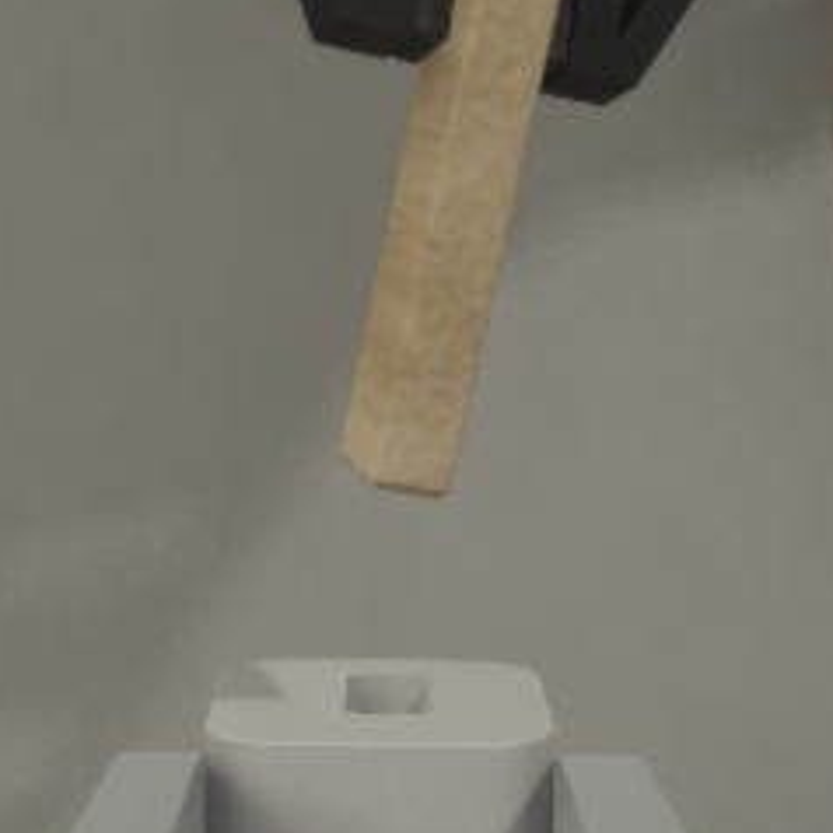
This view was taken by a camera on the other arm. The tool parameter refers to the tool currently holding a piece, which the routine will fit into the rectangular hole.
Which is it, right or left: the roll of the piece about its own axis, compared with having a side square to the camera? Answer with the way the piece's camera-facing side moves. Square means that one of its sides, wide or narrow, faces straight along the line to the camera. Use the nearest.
right
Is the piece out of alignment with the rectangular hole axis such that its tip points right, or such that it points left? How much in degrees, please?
left, 12 deg
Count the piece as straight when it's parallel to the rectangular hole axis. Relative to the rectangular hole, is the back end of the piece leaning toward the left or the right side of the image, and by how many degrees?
Toward the right side, 12 degrees
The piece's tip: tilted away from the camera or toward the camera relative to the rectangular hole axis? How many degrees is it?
0 deg
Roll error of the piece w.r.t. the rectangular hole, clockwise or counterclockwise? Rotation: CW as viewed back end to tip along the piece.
counterclockwise
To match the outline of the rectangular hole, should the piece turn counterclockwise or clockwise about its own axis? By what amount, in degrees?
clockwise, 13 deg
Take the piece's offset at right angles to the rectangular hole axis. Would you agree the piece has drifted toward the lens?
Yes
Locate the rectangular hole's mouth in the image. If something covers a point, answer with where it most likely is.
(389, 693)
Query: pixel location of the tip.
(391, 479)
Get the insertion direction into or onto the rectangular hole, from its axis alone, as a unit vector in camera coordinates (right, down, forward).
[0.00, 0.98, 0.20]
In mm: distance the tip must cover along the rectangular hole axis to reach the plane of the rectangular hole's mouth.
14.7 mm
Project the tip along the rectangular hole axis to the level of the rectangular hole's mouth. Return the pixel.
(389, 725)
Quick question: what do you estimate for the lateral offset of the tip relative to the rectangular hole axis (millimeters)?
7.6 mm
